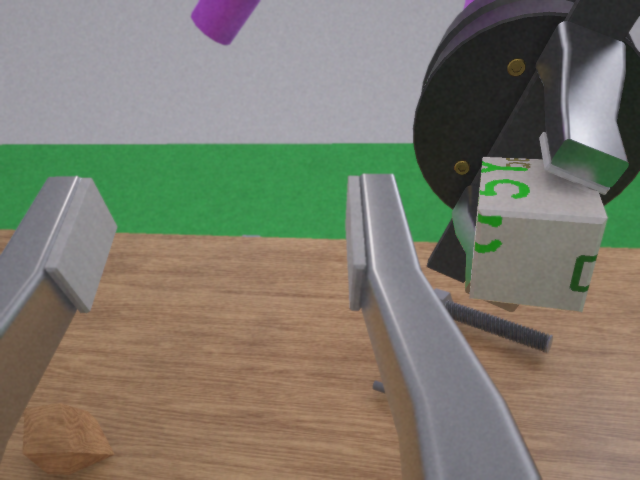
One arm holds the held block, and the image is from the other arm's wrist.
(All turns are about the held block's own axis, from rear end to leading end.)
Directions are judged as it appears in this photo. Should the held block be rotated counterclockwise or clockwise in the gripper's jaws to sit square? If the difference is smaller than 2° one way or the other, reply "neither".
clockwise
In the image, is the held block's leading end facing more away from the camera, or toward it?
toward
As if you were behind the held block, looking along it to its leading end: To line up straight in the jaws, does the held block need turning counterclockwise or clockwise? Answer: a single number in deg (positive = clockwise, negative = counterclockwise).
-22
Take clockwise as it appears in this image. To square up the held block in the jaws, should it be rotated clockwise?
yes
